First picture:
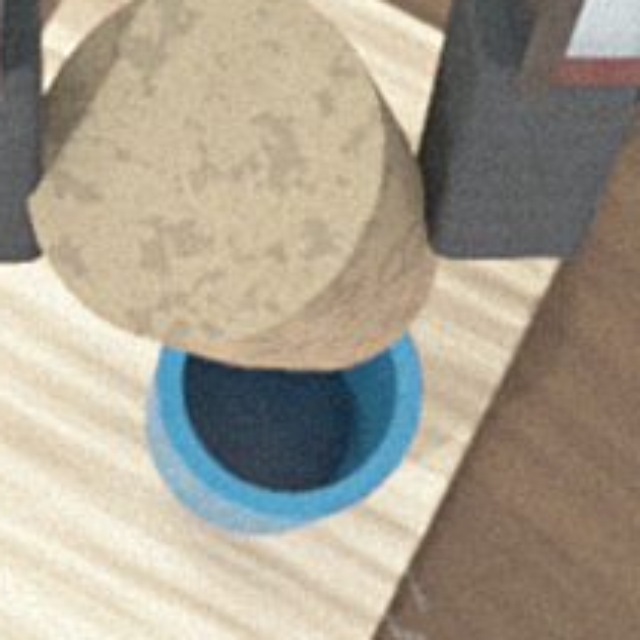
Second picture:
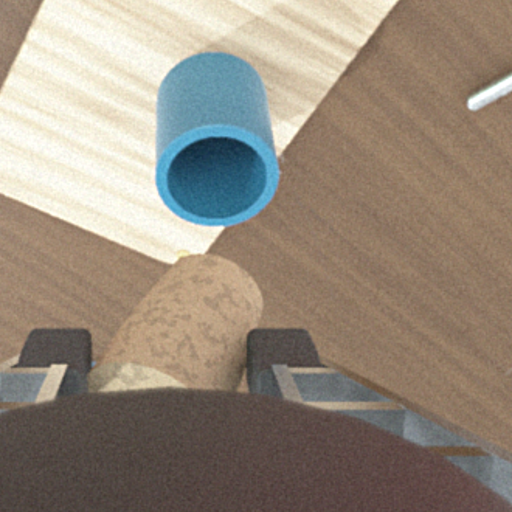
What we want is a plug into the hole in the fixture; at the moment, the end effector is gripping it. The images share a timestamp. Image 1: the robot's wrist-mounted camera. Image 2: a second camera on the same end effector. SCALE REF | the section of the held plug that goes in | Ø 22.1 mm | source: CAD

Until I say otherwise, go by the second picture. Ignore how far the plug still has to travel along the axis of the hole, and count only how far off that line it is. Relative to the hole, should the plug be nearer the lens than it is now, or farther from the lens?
Farther
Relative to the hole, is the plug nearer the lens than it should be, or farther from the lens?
Nearer
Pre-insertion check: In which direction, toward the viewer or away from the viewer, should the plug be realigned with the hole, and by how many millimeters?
Away from the viewer, 5 mm
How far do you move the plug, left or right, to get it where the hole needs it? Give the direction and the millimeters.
2 mm right
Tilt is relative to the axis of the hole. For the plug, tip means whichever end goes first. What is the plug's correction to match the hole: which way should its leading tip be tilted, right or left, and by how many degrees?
Left, 22 degrees
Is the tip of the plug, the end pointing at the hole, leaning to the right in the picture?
Yes
